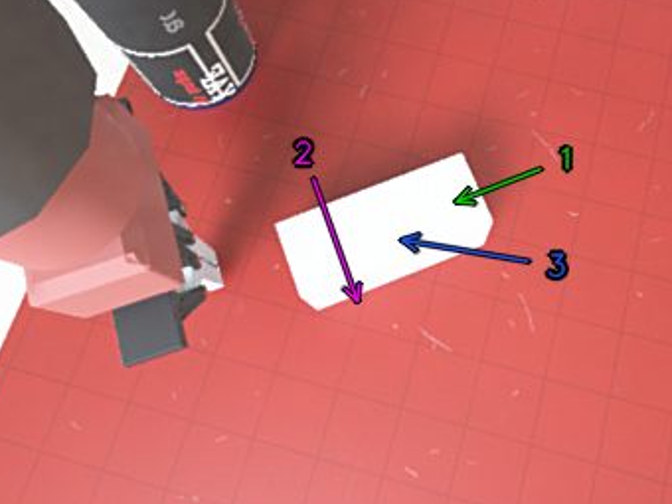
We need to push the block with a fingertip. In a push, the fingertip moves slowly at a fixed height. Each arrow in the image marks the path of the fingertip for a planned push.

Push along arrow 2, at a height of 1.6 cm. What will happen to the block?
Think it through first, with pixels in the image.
The push goes from (313, 178) to (357, 301).
In the image, it goes mostly down.
The center of mass is at (386, 234).
The push's line passes left of the center of mass.
Pushing down, left of the center of mass, turns it counterclockwise.
Answer: It slides, and turns counterclockwise by about 50° (seen from above).
